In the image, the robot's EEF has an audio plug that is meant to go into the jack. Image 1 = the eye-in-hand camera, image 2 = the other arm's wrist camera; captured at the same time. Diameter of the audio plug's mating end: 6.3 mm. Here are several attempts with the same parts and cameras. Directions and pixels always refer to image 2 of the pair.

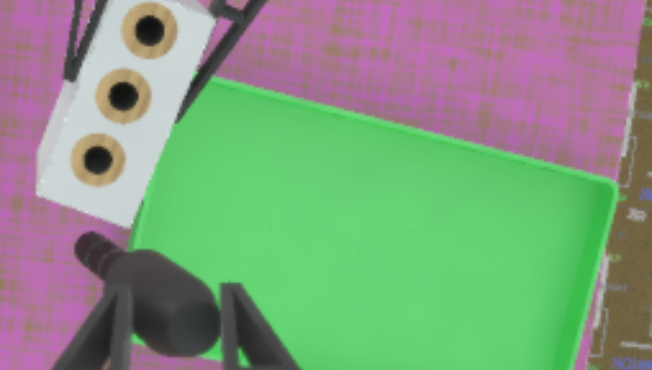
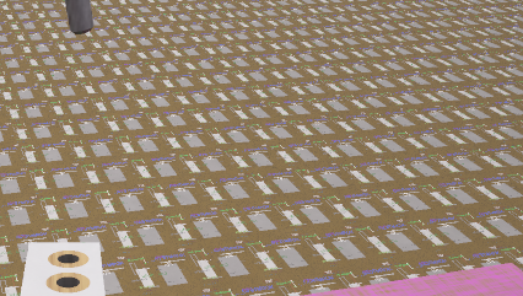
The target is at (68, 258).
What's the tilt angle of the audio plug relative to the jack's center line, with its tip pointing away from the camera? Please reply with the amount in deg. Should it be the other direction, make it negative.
10
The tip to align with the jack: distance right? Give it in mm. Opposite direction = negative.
-3.8

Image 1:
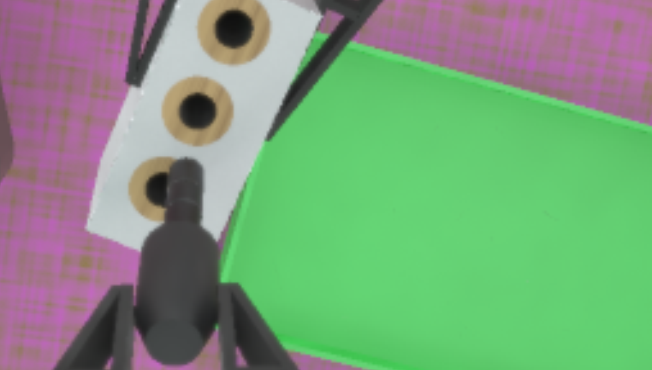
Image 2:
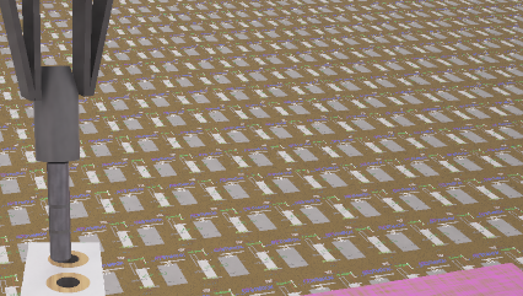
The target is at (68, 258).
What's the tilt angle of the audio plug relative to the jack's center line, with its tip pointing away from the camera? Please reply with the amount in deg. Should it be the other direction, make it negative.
-8
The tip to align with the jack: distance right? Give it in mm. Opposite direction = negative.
2.3

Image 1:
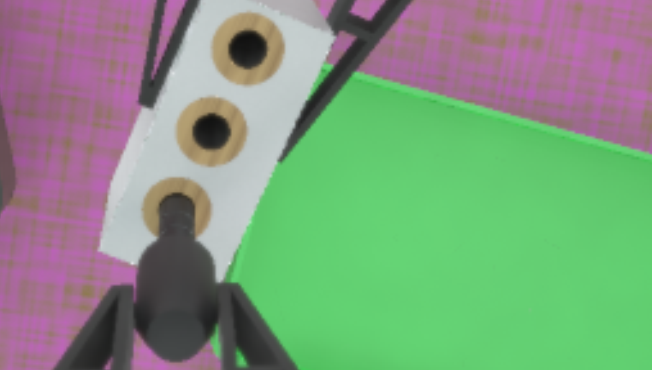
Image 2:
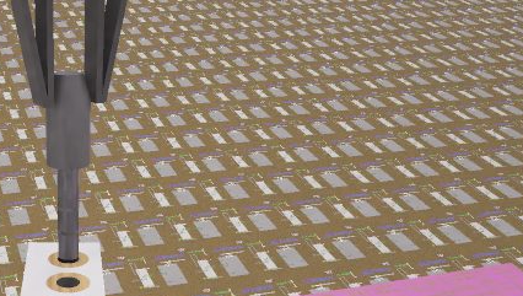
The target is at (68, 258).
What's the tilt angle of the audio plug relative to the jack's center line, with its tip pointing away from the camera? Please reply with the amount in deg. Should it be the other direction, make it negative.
0
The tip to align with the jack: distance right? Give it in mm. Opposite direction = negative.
0.0
